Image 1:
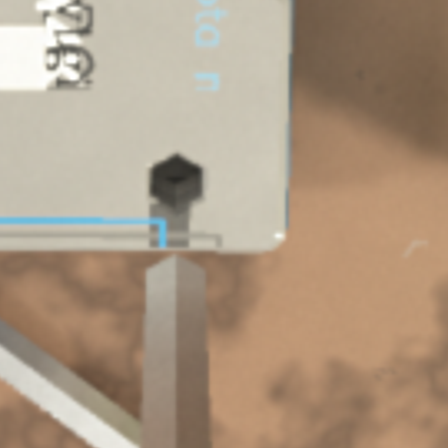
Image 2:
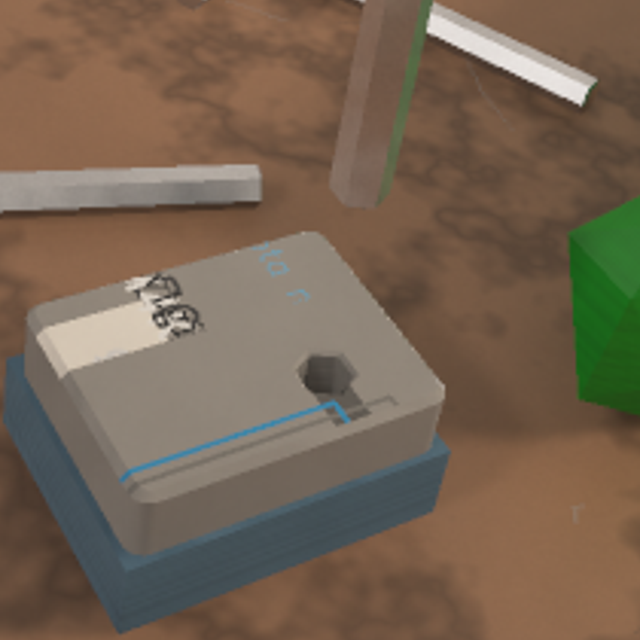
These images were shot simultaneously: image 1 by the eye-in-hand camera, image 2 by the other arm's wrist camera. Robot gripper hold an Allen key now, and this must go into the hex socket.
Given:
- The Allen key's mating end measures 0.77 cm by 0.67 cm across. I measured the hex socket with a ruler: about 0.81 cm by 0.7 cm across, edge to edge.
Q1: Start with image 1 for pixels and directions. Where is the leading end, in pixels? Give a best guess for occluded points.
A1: (176, 283)

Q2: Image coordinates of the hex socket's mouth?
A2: (176, 183)

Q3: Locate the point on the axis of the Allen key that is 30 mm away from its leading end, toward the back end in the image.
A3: (176, 421)

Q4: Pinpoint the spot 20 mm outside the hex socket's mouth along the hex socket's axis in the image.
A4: (176, 248)

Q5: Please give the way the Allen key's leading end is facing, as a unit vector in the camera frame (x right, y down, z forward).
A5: [0.00, -0.27, 0.96]

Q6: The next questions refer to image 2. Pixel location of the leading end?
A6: (358, 192)

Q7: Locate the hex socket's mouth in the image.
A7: (325, 371)

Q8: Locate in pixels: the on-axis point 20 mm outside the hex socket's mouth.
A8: (348, 262)

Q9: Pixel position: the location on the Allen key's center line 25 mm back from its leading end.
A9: (393, 26)

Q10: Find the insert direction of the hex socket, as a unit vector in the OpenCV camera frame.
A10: [-0.17, 0.78, 0.60]

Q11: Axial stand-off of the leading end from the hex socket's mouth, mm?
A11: 31 mm

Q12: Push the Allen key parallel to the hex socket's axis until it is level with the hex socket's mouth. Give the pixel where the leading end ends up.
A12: (321, 367)

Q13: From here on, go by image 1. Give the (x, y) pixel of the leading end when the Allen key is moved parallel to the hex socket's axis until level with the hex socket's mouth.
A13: (176, 177)

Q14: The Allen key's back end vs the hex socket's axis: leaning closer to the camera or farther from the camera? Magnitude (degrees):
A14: 0°

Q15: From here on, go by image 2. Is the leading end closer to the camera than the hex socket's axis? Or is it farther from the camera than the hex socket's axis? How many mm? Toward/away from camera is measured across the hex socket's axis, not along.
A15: Farther, 1 mm
